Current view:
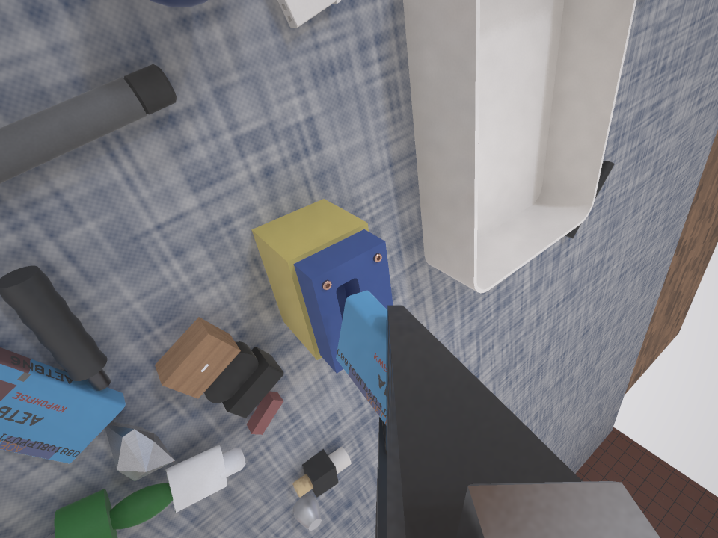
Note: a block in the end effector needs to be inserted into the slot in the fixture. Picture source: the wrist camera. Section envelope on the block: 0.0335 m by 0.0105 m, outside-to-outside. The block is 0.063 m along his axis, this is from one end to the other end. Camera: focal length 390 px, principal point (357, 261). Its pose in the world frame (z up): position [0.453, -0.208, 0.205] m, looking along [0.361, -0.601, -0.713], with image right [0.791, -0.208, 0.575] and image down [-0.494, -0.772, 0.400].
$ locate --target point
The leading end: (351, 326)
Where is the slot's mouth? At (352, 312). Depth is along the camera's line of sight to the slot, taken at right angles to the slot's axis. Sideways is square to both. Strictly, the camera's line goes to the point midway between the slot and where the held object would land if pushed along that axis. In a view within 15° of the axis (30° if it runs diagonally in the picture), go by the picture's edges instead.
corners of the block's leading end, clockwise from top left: (346, 296), (369, 289), (356, 351), (335, 360)
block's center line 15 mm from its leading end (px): (374, 353)
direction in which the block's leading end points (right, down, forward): [-0.56, -0.53, 0.64]
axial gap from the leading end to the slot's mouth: 17.0 mm
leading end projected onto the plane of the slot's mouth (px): (328, 305)

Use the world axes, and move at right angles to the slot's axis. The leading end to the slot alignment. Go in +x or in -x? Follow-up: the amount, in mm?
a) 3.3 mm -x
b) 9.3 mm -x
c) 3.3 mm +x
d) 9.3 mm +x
d

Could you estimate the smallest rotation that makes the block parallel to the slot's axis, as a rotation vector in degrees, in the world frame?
[-8, 3, 0]

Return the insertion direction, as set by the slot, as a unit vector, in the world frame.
[0.00, 0.00, -1.00]

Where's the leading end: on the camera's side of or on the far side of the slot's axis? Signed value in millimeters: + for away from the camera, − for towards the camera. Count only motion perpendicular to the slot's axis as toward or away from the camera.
-14.2

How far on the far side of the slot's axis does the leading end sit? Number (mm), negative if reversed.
-14.2

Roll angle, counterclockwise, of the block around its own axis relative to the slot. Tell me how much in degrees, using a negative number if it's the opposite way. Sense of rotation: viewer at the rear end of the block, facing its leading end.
-14

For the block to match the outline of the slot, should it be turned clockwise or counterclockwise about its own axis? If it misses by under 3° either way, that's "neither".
counterclockwise

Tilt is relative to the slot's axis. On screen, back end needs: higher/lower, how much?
Higher, 6°

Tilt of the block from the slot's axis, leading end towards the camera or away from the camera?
towards
